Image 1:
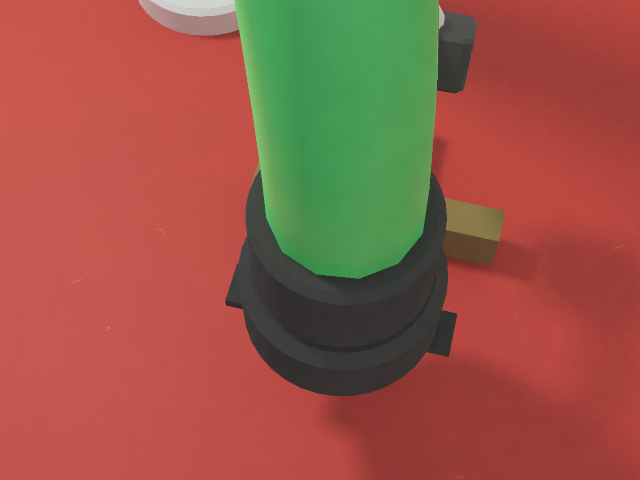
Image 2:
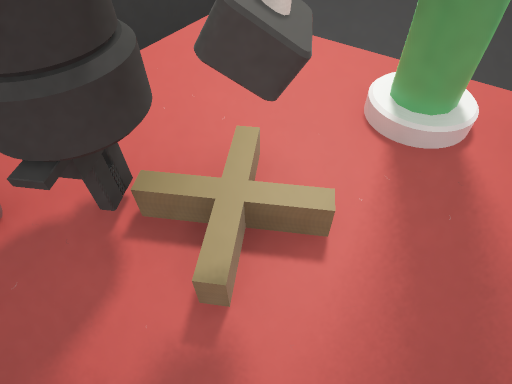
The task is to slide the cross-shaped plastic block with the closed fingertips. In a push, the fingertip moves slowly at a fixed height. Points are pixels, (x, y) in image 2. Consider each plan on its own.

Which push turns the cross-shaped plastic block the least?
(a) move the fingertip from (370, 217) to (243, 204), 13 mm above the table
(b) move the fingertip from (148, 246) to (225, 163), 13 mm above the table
(a)
